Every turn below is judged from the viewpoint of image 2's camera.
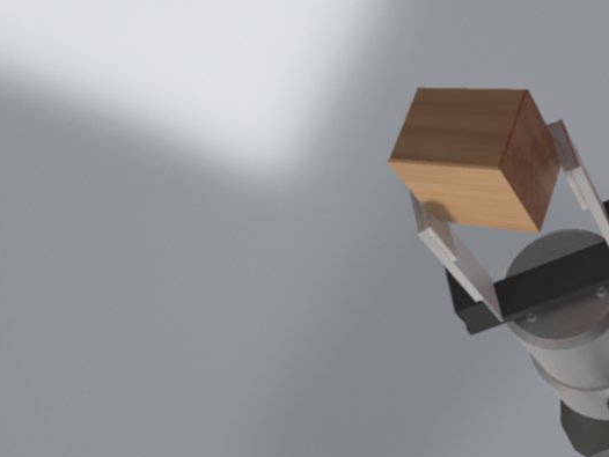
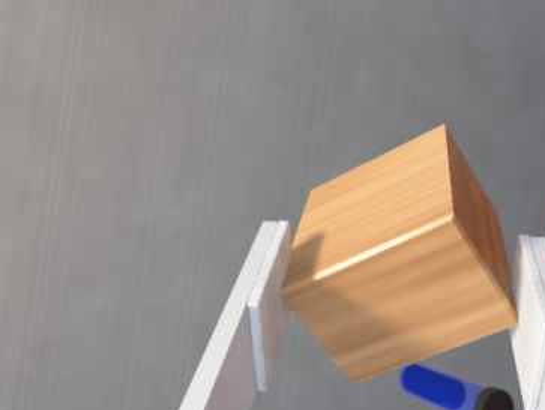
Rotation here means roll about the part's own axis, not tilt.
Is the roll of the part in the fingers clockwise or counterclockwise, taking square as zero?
counterclockwise
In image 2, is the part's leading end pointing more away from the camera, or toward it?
away
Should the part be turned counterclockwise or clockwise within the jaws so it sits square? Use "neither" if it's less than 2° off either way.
clockwise
